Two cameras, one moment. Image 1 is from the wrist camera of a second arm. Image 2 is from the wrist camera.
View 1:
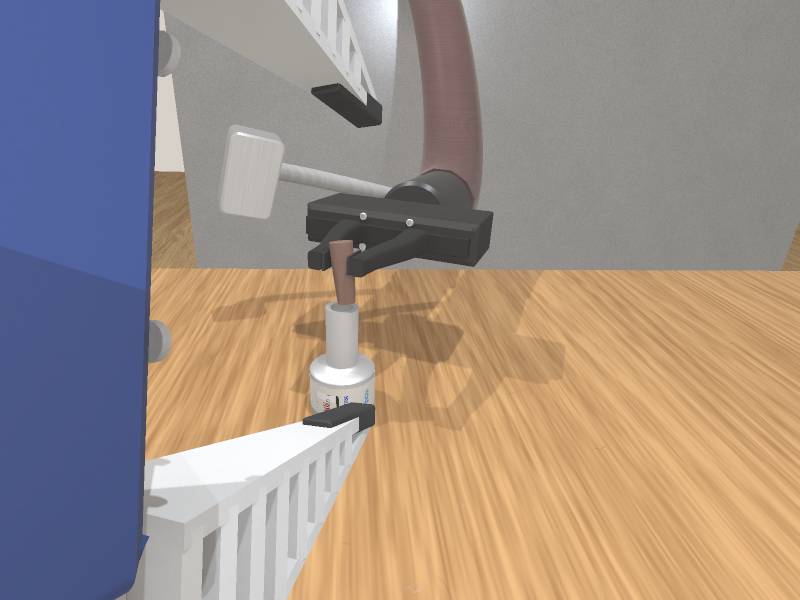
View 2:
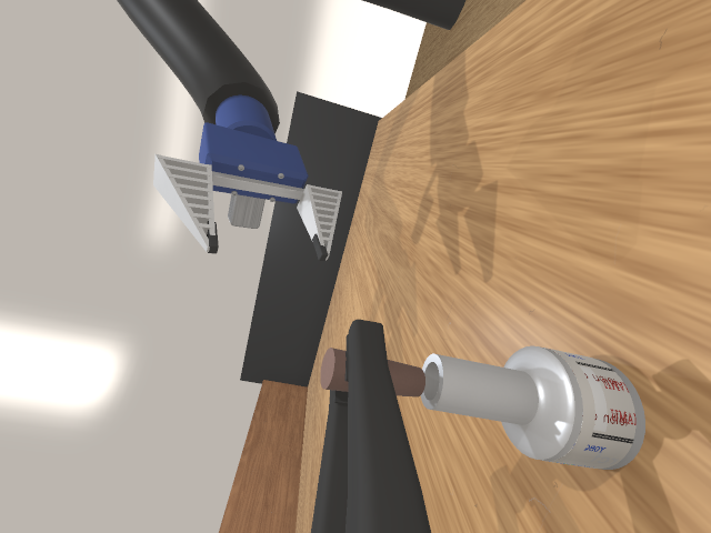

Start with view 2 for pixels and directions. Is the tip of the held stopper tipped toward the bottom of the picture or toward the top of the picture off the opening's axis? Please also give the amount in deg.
up, 1 degree

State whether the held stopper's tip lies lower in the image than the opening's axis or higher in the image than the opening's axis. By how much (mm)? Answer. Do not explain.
lower, 1.2 mm

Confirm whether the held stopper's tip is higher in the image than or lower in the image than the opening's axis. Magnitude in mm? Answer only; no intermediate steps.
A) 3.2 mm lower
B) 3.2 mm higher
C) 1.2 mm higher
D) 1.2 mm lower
D

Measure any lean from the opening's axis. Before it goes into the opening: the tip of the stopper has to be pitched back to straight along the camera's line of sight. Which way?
Toward the lens

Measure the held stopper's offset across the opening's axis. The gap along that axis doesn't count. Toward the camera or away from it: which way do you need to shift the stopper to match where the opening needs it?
Toward
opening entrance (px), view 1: [341, 307]
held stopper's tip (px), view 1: [346, 302]
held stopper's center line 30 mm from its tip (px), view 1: [341, 251]
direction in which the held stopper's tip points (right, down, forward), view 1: [0.06, 0.97, 0.25]
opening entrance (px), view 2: [430, 380]
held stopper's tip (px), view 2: [417, 381]
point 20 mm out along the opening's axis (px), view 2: [378, 371]
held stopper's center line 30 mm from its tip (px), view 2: [342, 370]
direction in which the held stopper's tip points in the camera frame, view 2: [0.91, 0.25, 0.34]
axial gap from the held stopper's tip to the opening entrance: 3.8 mm
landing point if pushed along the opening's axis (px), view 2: [426, 383]
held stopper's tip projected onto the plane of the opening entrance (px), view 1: [346, 308]

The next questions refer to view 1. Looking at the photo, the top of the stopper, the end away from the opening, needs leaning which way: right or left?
right

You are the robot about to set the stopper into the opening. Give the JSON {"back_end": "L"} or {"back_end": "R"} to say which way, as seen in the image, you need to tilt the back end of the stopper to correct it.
{"back_end": "R"}

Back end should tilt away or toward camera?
toward
